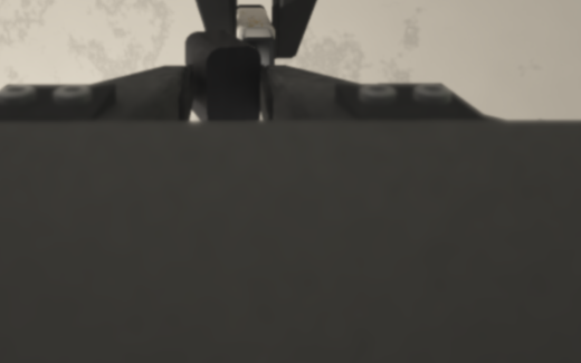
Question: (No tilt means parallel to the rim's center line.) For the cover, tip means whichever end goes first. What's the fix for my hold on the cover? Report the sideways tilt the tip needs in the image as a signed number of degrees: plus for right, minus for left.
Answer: 17°
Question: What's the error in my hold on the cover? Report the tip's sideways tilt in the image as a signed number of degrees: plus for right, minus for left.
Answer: -17°
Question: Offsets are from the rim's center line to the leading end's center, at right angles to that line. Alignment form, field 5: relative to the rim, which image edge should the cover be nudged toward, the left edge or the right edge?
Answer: Right edge
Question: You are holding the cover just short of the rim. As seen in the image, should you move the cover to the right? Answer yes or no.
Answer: Yes
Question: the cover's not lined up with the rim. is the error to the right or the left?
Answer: to the left
